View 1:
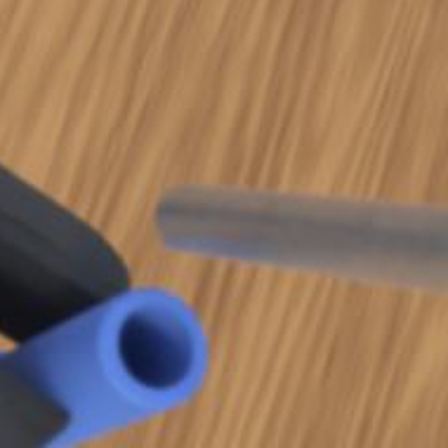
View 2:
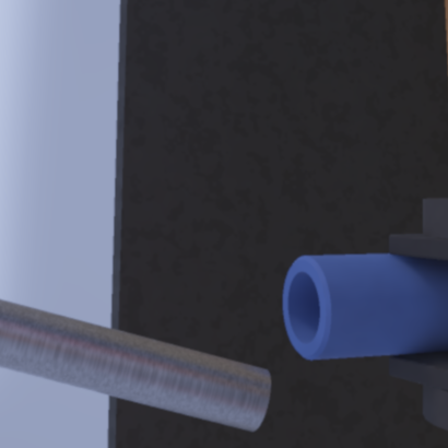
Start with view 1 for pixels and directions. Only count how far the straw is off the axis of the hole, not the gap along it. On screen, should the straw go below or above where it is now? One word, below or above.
below

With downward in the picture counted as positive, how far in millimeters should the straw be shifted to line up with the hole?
+9.0 mm

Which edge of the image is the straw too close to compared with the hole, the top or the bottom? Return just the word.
top

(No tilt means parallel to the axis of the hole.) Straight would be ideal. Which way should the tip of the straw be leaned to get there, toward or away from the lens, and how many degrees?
Toward the lens, 10°

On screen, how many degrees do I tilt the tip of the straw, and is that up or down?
15°, down

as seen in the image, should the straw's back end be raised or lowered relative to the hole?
it should be raised.

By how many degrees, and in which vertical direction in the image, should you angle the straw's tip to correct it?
15° down

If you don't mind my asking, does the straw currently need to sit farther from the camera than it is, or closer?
closer

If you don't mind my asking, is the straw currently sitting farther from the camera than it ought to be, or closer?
farther
